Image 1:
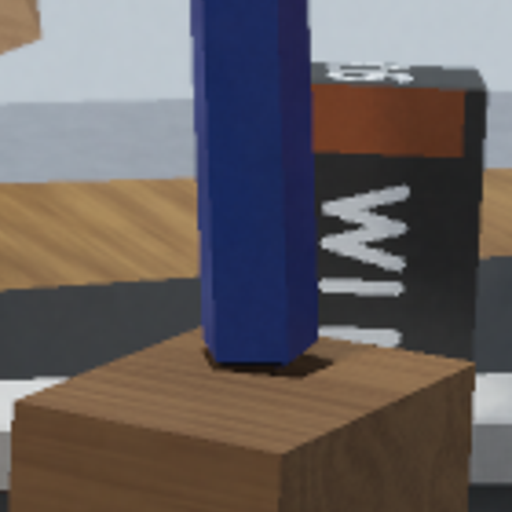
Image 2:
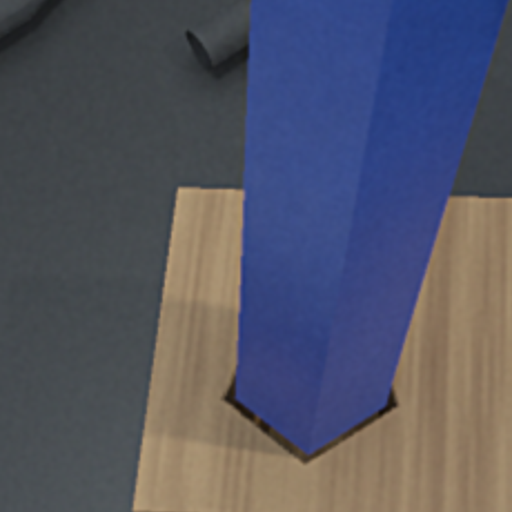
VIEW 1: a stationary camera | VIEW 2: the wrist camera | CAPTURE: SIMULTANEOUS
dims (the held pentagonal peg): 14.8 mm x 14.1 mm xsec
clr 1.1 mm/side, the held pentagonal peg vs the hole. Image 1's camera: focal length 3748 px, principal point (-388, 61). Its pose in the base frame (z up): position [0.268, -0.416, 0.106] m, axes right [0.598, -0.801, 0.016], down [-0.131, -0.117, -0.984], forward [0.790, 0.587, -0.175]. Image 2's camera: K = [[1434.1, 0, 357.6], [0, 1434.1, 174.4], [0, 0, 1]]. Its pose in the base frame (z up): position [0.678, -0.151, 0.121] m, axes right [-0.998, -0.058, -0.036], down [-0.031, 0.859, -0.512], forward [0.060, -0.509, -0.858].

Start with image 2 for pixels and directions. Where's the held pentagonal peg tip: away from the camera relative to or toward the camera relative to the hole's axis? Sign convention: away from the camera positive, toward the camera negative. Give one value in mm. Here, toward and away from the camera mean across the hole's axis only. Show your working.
Image 2: bottom at (311, 382), hole at (311, 375)
Image 1: bottom at (258, 351), hole at (266, 360)
Let g be the gap along the axis, d the offset away from image 2's camera, and s the offset to the right in image 2
s ≈ -0.2 mm
In image 2 it looks -0.6 mm out along the axis: 0.39 g + 0.92 d = -0.6
In image 1 it looks 1.1 mm out along the axis: 0.97 g - 0.06 d - 0.24 s = 1.1
Solving: g = 1.0 mm, d = -1.1 mm
=> -1.1

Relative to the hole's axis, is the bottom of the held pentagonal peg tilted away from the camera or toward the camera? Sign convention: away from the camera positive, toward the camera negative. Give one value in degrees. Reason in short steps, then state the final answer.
If it were straight, the held pentagonal peg would be seen about 23° from end-on
It's seen about 21° from end-on
Its upper end leans 23 - 21 = 2° toward the camera, so its bottom points away from the camera
=> 2

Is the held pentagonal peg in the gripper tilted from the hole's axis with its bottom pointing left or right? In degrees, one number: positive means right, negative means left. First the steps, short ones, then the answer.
Bottom at (311, 382)
50 mm back along its center line: (353, 124)
If it were straight, that would be at (265, 105)
The difference has a component of 84.1 px right
At about 14.31 px/mm, that's 84.1 / 14.31 = 5.9 mm
Its upper end leans asin(5.9 / 50) = 7° that way, so its bottom points left
=> -7
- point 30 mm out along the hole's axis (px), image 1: (277, 129)
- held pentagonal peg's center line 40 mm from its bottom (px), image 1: (248, 49)
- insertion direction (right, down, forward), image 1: [-0.02, 0.98, 0.18]
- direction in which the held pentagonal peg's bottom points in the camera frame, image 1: [0.08, 0.96, 0.26]
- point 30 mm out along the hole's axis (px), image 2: (288, 234)
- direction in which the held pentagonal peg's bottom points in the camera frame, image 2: [-0.09, 0.49, 0.87]
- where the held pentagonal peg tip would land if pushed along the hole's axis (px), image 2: (311, 386)
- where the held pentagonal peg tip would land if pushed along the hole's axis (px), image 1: (257, 358)

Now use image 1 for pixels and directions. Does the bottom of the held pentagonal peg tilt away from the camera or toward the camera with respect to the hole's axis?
away

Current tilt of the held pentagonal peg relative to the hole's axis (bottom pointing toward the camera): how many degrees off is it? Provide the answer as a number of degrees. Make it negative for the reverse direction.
-6
